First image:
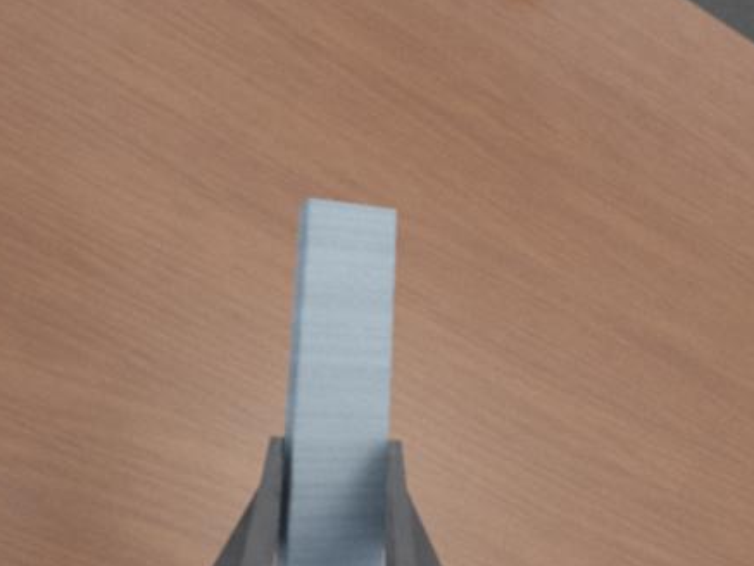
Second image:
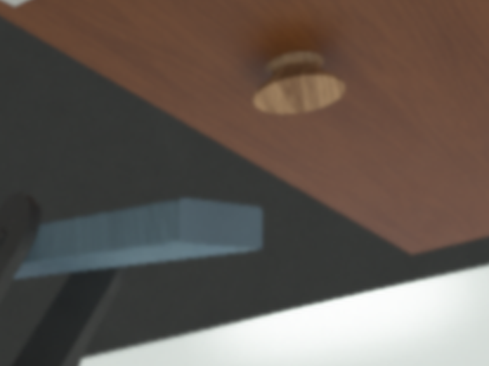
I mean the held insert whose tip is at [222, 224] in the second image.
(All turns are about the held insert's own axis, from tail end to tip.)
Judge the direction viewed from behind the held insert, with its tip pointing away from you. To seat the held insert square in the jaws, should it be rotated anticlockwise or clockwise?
Anticlockwise
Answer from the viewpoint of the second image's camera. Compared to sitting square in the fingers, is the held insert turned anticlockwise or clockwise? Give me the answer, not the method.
Anticlockwise
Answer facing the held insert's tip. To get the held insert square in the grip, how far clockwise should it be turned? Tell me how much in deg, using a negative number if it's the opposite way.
18.6
